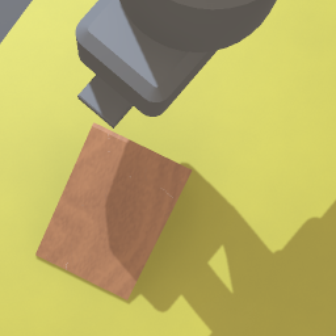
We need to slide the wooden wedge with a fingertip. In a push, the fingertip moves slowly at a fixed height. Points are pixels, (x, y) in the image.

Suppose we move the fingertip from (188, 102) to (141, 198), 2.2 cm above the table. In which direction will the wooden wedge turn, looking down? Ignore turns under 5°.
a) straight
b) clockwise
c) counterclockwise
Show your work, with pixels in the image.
In the image, it goes mostly down.
The center of mass is at (119, 197).
The push's line passes right of the center of mass.
Pushing down, right of the center of mass, turns it clockwise.
Answer: b
